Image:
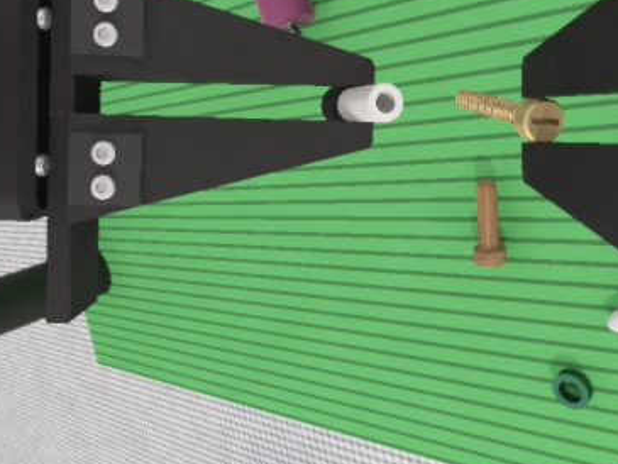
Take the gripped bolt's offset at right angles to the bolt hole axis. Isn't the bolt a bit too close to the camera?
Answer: No
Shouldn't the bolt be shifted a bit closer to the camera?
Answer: Yes
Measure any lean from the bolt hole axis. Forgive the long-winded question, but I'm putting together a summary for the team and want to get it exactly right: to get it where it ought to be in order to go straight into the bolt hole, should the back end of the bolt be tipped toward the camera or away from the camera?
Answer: Away
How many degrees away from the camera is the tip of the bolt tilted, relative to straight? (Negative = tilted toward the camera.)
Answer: 7°
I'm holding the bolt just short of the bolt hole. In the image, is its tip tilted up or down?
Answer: Up
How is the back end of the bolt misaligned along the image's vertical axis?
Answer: Tilted down
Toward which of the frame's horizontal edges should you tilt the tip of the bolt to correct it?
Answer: Toward the bottom edge
